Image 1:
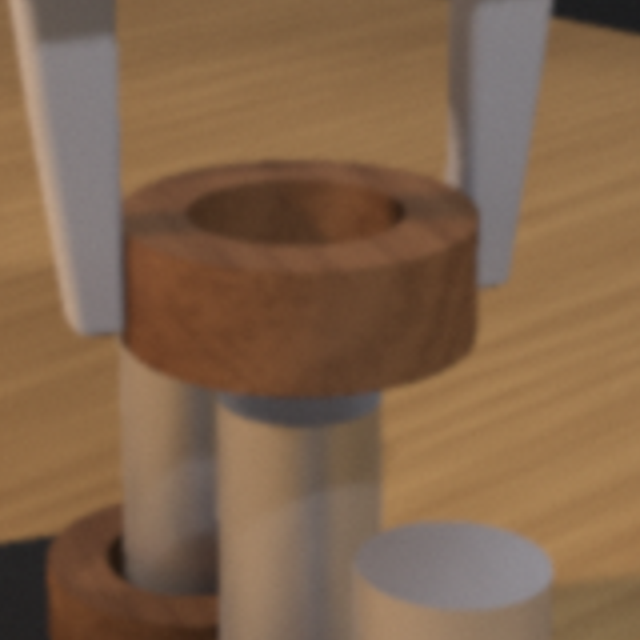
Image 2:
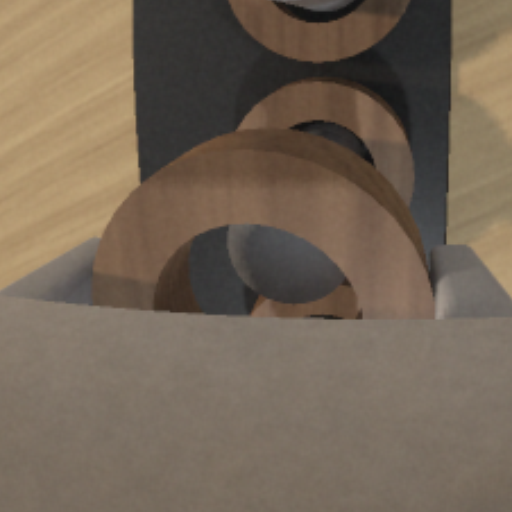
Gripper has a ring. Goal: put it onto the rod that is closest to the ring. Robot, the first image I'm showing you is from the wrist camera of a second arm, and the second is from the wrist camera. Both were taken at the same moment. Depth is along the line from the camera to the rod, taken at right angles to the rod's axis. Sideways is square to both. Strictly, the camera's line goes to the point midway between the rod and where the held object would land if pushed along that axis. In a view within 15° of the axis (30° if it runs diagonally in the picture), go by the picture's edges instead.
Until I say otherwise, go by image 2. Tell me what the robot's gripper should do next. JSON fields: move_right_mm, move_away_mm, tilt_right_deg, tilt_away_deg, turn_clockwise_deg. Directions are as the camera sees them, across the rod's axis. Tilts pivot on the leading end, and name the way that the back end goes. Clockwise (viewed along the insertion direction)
{"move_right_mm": 0.2, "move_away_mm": -1.8, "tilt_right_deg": 0, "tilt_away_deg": 0, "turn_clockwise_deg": 0}
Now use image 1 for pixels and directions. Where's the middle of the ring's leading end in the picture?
(296, 330)
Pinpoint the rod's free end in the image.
(299, 394)
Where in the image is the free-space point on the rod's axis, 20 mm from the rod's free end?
(298, 260)
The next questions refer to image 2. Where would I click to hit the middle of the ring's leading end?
(275, 277)
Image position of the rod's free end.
(289, 246)
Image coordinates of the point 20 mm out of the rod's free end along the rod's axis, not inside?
(270, 293)
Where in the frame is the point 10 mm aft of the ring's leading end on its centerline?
(264, 303)
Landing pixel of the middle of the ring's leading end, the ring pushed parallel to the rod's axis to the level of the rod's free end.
(285, 254)
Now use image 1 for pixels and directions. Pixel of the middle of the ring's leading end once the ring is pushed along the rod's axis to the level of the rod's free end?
(296, 399)
